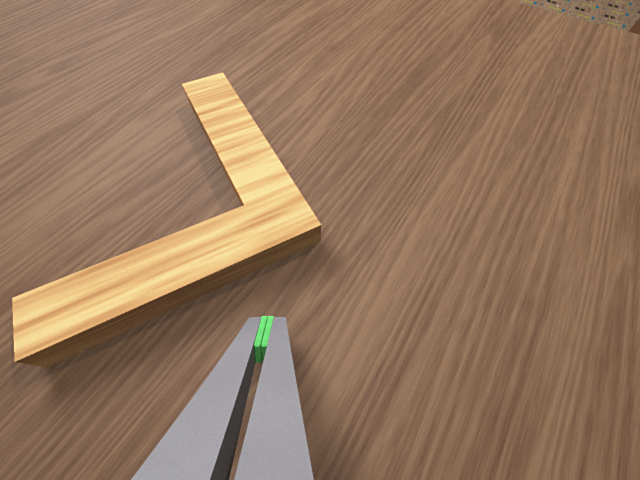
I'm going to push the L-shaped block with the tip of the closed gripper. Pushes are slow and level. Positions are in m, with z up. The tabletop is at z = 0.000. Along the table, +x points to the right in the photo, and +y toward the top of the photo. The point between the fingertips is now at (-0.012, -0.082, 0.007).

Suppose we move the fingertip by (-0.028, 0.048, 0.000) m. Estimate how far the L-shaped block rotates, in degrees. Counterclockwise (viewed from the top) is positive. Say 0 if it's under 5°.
0

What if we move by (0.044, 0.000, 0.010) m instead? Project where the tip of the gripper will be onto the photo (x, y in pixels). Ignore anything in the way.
(374, 316)
